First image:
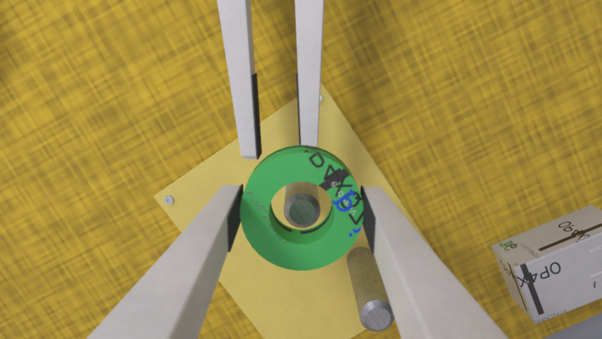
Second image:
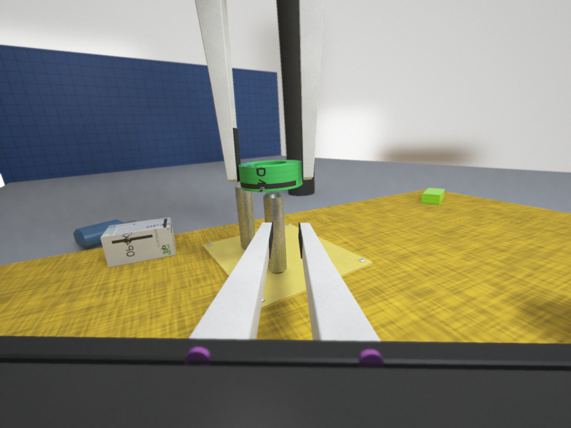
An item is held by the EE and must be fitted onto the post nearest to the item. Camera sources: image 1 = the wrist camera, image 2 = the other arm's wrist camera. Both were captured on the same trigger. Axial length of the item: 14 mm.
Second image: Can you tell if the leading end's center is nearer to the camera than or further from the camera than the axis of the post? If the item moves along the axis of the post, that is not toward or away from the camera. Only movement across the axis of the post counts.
nearer
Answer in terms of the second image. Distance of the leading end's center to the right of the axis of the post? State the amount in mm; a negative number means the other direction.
0
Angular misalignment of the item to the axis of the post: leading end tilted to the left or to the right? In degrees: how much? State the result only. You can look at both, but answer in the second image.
0 degrees
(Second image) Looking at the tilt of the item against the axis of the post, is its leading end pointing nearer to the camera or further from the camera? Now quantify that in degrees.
0 degrees
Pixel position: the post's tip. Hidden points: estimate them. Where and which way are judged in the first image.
(302,212)
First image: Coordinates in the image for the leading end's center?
(301,200)
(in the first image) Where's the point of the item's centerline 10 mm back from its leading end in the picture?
(301,209)
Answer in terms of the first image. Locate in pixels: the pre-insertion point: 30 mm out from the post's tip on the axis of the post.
(302,243)
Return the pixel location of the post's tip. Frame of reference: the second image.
(272,192)
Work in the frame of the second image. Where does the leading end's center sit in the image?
(271,185)
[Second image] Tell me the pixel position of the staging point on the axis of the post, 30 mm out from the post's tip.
(269,146)
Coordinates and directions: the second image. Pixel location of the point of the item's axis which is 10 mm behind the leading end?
(270,169)
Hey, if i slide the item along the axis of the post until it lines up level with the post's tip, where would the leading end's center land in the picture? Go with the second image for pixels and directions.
(272,194)
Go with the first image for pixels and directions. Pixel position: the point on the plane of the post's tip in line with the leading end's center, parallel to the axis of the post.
(301,195)
